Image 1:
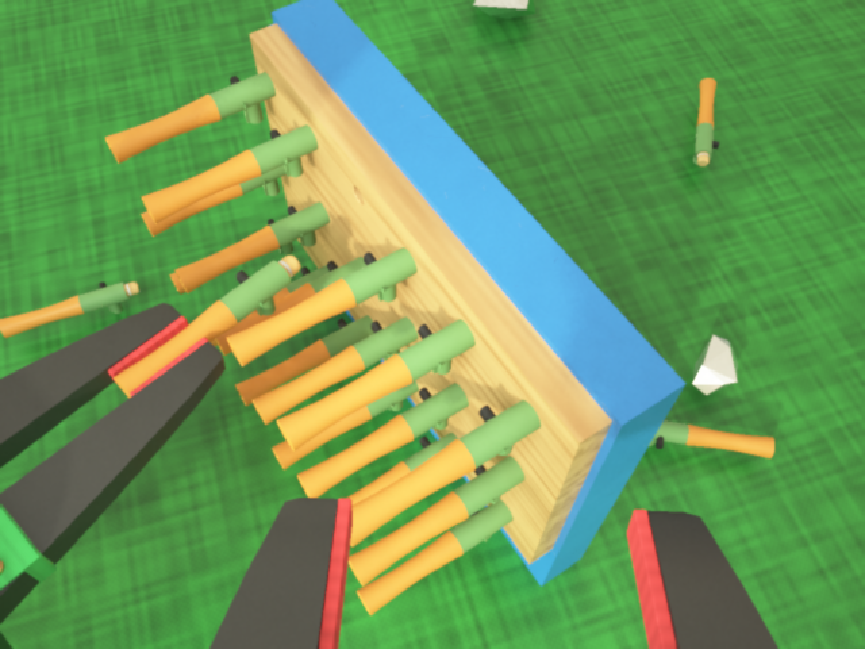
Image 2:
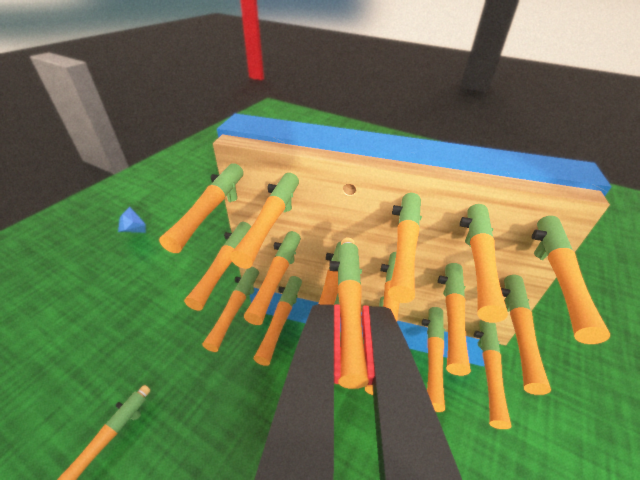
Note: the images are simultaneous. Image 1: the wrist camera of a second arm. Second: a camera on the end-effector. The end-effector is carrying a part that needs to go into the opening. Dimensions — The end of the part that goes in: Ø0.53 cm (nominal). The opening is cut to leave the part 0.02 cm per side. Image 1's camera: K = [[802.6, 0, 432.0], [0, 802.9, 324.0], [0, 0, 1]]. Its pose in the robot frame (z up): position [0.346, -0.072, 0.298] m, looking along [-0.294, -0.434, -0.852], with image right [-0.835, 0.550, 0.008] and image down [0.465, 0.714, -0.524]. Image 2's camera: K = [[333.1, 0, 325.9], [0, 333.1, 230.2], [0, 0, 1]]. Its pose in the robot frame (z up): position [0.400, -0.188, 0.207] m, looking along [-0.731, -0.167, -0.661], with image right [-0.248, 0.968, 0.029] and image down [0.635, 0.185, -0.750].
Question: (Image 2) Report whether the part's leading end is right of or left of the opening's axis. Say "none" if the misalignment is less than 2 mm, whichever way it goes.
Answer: Right
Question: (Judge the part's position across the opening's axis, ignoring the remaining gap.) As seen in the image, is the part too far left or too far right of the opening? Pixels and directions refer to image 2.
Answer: Too far right
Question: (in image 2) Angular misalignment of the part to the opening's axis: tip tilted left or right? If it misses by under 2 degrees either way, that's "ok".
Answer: Left
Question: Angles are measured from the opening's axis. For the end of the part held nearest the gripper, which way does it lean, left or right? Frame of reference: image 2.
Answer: right
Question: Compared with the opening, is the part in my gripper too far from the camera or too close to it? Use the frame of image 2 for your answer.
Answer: It's too far from the camera.
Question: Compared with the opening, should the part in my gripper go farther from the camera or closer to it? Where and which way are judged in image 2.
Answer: It should go closer to the camera.
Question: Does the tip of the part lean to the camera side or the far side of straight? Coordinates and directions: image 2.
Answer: It leans to the far side, by 4°.
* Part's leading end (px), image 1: (295, 261)
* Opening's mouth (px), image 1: (358, 195)
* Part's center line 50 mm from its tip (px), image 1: (144, 375)
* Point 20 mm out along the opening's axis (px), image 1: (294, 226)
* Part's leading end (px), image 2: (347, 241)
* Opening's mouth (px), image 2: (349, 189)
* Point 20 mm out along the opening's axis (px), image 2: (339, 217)
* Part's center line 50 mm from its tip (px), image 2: (352, 360)
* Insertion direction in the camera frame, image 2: [0.25, -0.64, 0.73]
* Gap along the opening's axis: 23.6 mm
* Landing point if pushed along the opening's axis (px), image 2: (358, 206)
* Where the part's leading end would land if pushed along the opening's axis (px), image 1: (368, 225)
